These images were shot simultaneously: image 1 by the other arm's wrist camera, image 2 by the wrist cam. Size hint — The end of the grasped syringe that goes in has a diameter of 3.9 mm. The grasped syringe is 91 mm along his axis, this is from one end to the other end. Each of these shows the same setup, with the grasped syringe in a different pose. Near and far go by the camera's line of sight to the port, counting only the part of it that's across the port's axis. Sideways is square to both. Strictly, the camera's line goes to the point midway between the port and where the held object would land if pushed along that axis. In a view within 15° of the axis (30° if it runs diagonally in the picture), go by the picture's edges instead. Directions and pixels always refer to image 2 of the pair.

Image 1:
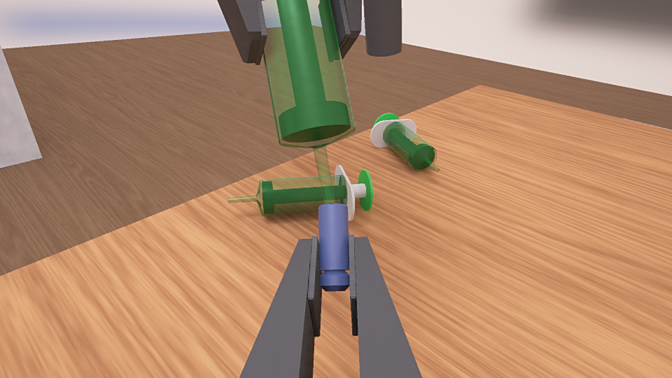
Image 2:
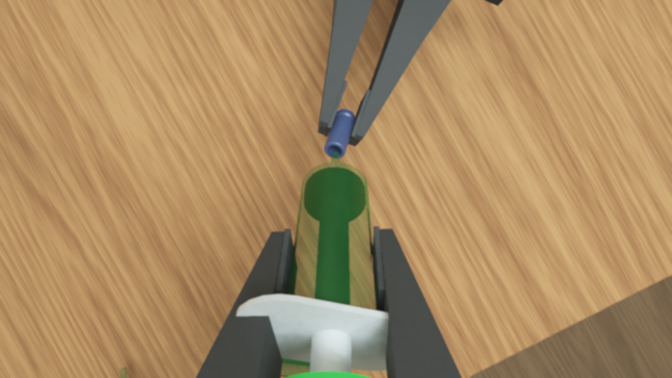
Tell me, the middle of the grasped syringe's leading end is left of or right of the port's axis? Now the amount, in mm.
0.9 mm right
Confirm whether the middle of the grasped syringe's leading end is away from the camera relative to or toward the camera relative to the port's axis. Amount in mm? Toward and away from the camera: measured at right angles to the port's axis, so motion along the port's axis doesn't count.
0.7 mm away
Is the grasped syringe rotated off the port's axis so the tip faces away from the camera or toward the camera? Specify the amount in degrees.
9° away
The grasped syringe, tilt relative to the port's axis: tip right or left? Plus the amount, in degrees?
9° left
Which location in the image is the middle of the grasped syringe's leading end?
(335, 155)

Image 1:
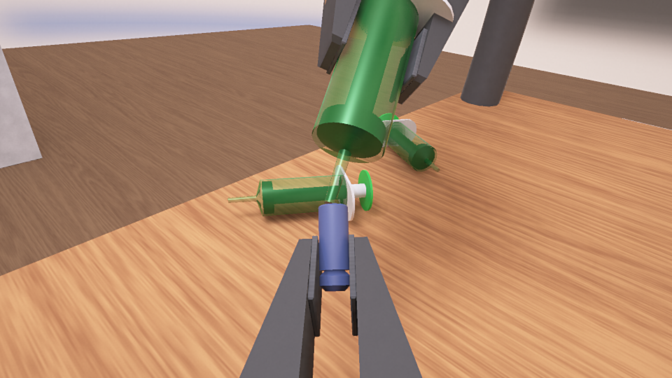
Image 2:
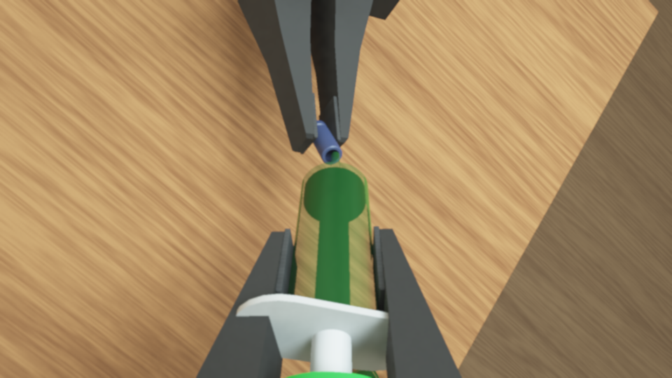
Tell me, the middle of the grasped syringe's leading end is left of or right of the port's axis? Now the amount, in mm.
1.3 mm right
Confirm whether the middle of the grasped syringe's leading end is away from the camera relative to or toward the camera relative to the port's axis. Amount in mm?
0.0 mm
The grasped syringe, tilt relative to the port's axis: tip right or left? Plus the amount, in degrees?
18° right
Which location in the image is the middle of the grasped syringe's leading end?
(335, 155)
